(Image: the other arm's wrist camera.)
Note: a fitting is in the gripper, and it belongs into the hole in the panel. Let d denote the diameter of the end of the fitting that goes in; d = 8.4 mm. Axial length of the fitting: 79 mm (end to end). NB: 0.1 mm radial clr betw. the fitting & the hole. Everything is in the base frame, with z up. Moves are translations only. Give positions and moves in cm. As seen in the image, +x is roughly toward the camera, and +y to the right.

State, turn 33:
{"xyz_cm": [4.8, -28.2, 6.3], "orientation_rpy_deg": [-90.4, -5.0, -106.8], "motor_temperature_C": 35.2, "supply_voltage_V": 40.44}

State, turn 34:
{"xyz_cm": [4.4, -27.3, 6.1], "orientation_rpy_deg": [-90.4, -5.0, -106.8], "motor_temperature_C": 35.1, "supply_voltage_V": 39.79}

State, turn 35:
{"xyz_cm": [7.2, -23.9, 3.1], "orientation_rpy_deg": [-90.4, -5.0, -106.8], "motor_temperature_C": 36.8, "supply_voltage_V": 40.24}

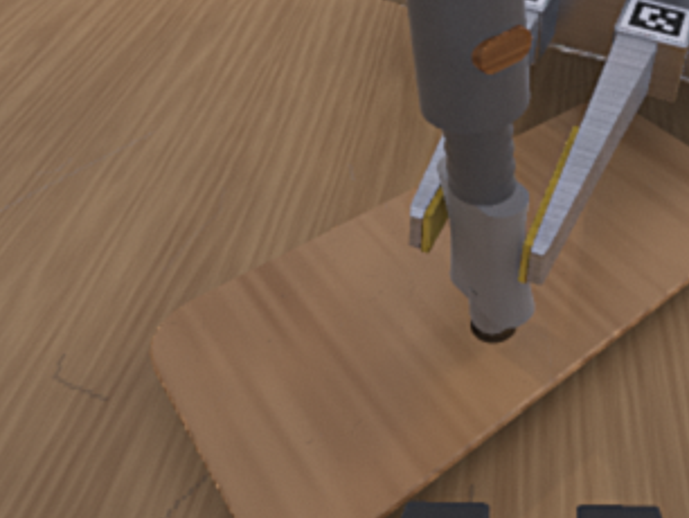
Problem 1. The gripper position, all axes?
[7.2, -23.9, 3.1]
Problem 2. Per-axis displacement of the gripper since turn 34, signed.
[2.8, 3.4, -3.0]
